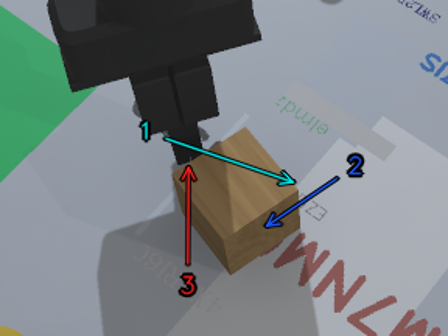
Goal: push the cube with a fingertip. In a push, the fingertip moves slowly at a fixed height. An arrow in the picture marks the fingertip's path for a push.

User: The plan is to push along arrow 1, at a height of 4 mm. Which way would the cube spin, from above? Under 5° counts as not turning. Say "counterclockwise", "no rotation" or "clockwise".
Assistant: clockwise
